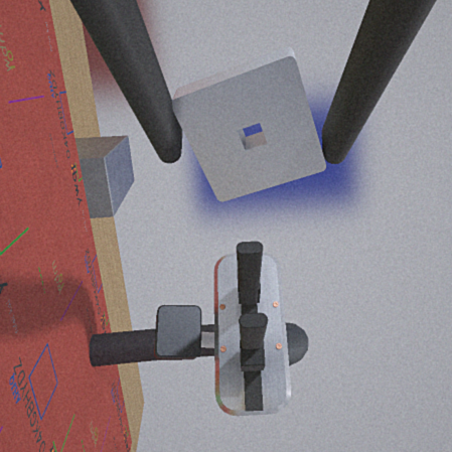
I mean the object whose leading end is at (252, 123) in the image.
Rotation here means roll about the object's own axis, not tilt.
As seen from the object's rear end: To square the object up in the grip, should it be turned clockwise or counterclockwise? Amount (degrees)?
20° clockwise

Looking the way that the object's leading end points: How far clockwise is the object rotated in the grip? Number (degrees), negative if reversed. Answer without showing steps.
-20

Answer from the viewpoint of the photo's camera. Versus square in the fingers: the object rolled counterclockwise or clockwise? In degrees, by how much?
20° counterclockwise

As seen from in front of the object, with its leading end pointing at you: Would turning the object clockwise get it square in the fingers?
no
